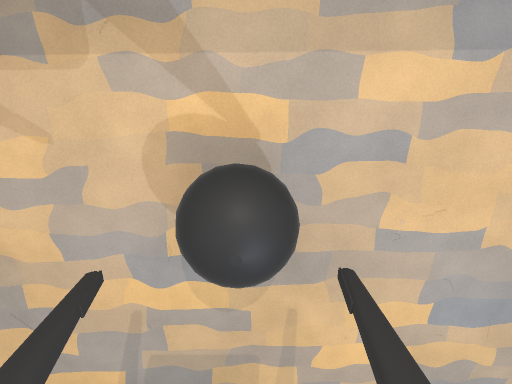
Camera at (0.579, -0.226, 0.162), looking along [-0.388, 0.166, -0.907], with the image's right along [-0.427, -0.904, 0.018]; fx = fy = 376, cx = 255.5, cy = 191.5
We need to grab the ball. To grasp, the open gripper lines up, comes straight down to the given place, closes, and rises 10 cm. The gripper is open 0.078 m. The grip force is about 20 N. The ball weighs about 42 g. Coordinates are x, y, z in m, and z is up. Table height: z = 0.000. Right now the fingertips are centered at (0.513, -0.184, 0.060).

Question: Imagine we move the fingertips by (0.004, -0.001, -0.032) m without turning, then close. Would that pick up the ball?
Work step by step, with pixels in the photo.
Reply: Open fingertips: (126, 216) and (318, 214)
Their height above the table: 0.028 m
Way in: clear.
The fingers overlap it by 0.023 m from their tips.
Width at the pads: 0.049 m
Once gripped, the pads press on it about 15° from head-on.
Weight: about 42 g
Center of mass: (237, 224), 0.006 m horizontally from the middle of where it's gripped
The pads can hold that.
Answer: Yes

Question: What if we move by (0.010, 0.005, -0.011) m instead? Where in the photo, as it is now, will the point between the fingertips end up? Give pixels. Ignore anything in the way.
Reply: (196, 238)

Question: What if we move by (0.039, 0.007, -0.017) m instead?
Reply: (152, 164)

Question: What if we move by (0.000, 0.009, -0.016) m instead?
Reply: (203, 255)

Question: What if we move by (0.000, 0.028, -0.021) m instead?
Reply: (160, 267)

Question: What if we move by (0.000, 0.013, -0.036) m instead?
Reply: (198, 232)

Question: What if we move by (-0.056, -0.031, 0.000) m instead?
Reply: (363, 353)
